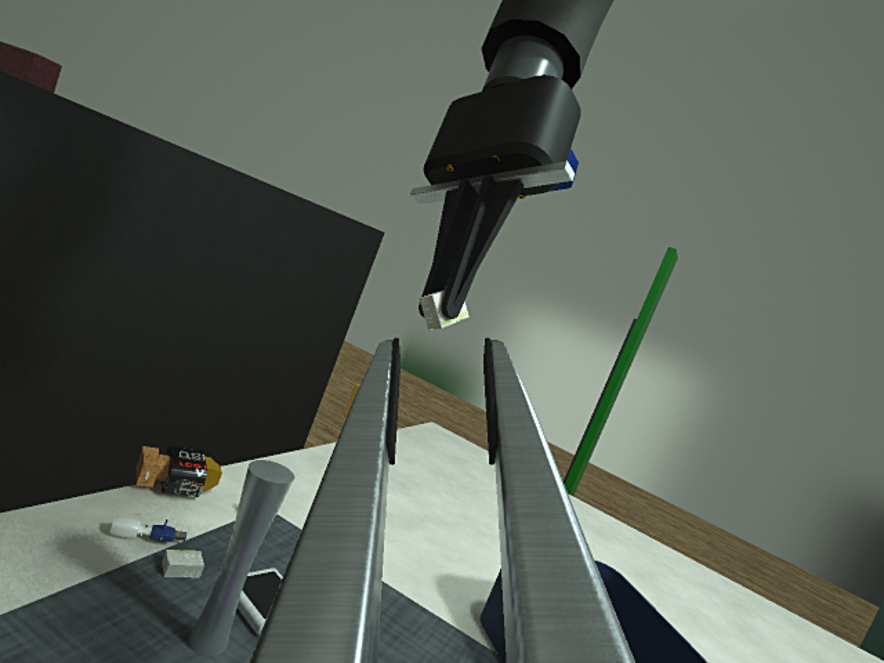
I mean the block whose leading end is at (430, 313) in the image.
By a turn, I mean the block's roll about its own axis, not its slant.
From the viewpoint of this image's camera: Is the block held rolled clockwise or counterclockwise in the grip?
Counterclockwise

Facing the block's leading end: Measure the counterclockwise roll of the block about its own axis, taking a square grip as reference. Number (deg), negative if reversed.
9.2
